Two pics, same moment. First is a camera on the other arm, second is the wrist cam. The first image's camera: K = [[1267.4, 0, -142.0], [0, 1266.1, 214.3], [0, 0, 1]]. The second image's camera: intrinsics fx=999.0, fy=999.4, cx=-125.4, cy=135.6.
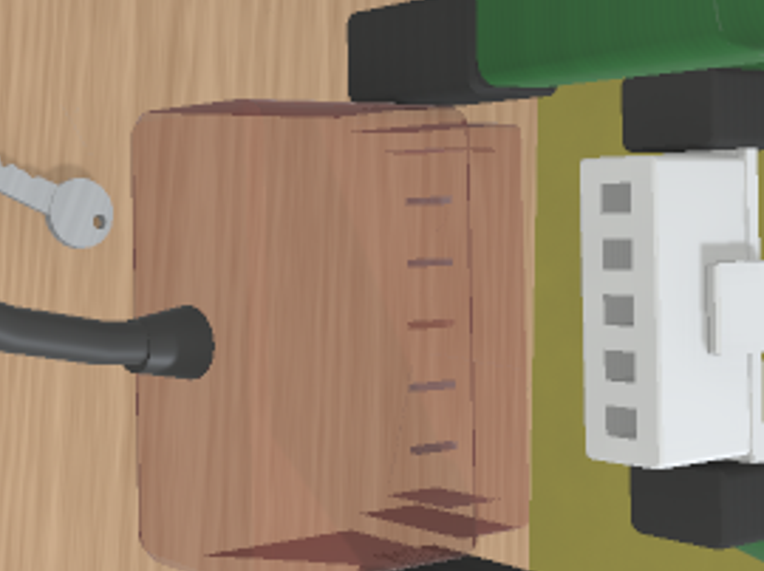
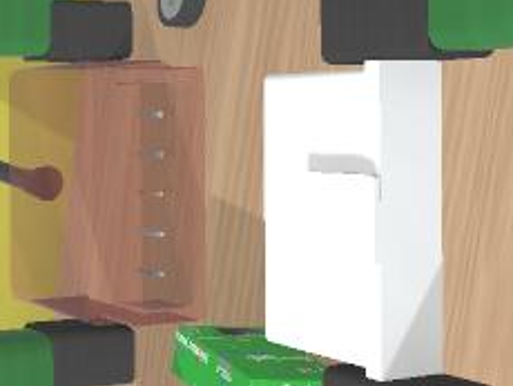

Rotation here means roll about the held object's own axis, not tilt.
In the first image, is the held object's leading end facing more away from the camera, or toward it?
toward
